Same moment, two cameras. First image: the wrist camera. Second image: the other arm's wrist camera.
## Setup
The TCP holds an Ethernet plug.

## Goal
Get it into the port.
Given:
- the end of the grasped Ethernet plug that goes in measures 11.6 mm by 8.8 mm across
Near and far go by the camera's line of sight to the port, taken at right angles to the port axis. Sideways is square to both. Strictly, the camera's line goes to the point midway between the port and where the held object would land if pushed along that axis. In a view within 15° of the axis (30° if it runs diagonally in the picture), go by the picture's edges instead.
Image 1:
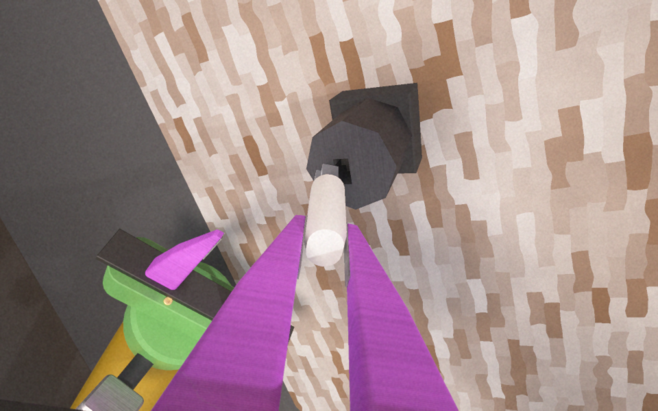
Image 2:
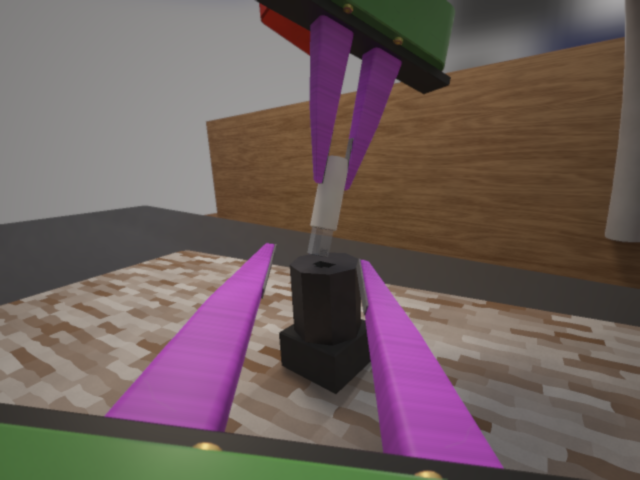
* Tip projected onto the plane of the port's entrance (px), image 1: (332, 171)
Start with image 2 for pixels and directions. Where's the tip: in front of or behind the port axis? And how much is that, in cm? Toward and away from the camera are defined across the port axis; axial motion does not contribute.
In front, 0.32 cm
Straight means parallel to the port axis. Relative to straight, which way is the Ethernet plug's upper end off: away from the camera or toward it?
Its upper end is off away from the camera.
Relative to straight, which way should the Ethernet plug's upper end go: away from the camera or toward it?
Its upper end should go toward the camera.
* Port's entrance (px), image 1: (342, 171)
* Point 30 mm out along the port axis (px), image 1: (318, 202)
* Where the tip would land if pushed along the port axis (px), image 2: (318, 266)
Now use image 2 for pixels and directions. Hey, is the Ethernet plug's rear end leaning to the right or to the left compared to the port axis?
Right
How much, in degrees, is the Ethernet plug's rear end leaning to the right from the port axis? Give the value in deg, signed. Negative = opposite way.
13
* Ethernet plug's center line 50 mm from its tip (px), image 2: (334, 166)
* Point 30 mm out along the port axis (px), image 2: (321, 212)
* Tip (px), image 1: (327, 177)
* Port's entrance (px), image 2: (324, 264)
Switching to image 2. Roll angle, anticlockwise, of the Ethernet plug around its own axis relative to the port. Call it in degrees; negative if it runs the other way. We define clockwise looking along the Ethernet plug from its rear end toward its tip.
-21
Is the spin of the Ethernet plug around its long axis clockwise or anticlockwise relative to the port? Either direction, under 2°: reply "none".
Clockwise
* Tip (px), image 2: (317, 255)
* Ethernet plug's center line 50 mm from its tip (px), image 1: (325, 240)
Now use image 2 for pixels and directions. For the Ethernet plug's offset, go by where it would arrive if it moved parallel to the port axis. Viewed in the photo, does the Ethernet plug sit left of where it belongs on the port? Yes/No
Yes
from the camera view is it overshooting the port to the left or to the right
to the left
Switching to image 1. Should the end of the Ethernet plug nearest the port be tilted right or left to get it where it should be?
right
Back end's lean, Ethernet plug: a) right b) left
a
